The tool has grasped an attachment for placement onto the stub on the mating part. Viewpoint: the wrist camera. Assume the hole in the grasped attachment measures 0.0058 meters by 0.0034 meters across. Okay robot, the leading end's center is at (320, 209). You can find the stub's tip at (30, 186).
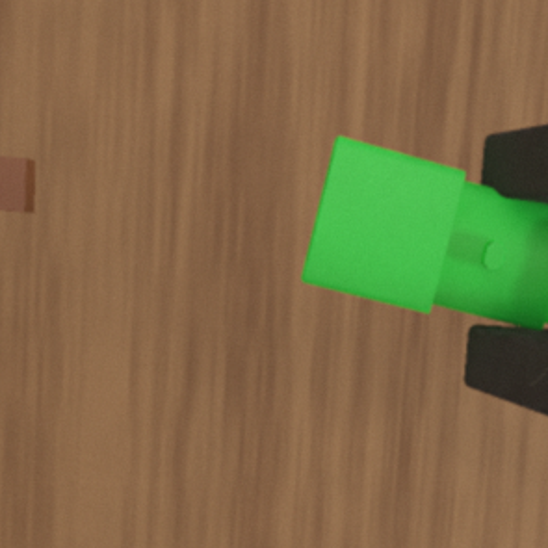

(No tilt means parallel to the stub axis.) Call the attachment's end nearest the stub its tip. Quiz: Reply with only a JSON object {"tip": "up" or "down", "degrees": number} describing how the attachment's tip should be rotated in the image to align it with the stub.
{"tip": "down", "degrees": 10.8}

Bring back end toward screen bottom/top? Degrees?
Toward screen top, 10.8°

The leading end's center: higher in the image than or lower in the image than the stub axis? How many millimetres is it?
0.1 mm lower

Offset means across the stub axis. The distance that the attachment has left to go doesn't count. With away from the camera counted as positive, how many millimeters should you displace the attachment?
-1.4 mm

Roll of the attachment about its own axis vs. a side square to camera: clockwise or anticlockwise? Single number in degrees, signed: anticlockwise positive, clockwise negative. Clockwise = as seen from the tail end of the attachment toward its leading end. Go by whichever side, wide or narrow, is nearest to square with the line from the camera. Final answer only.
0.6
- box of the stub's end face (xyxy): [24, 158, 35, 213]
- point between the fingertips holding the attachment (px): (531, 266)
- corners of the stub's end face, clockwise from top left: (25, 158), (35, 160), (34, 213), (24, 212)
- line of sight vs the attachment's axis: 87.2°
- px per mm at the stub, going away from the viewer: 3.3
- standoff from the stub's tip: 28.8 mm
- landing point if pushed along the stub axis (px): (34, 187)
